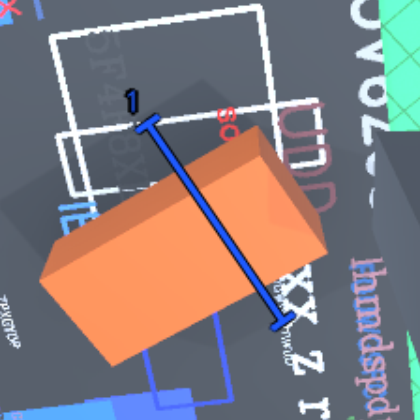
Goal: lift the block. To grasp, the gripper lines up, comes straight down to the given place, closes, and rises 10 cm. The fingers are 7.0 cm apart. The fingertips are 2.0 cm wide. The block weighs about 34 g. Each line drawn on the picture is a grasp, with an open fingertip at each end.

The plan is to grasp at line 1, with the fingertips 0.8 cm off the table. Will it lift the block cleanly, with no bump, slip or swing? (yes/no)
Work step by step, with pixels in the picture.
Open fingertips: (147, 123) and (283, 321)
Way in: clear.
The fingers overlap it by 0.9 cm from their tips.
Width at the pads: 3.2 cm
Once gripped, the pads press on it head-on.
Weight: about 34 g
Center of mass: (183, 246), 1.1 cm horizontally from the middle of where it's gripped
The pads can hold that.
Answer: yes
